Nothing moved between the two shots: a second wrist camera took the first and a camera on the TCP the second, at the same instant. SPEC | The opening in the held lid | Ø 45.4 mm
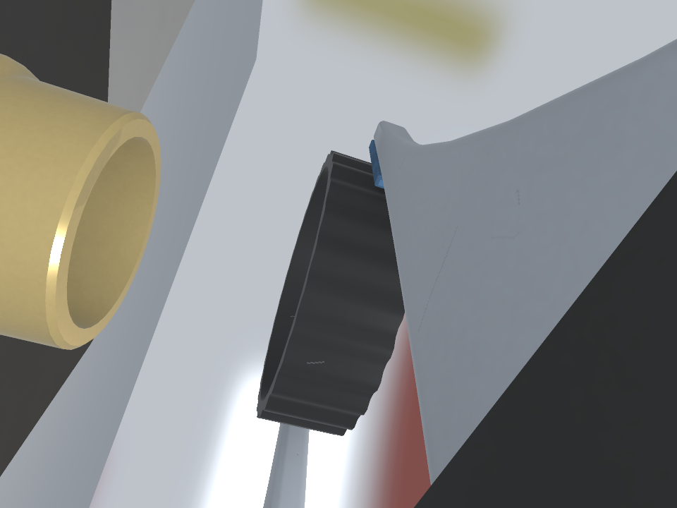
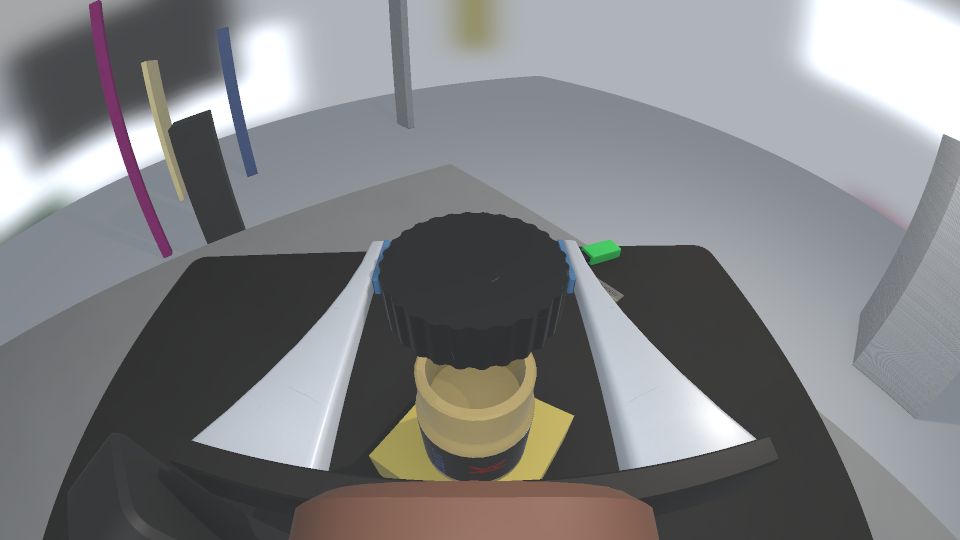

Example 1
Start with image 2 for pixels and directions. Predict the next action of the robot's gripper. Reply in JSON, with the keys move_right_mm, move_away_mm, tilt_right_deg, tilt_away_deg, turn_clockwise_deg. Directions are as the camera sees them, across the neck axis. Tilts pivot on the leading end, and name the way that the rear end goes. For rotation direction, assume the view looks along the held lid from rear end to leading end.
{"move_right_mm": 0.5, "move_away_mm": 0.6, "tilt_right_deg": 0, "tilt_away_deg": 0, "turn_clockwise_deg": 0}
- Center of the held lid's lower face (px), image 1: (292, 280)
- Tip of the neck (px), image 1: (118, 232)
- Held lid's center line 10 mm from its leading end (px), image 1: (341, 293)
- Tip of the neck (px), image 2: (475, 365)
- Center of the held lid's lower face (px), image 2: (473, 299)
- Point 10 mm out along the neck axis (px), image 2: (475, 348)
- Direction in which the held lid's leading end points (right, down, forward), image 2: [0.02, 0.80, 0.60]
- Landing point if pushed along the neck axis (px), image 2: (474, 367)
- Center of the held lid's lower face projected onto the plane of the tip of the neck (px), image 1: (117, 232)
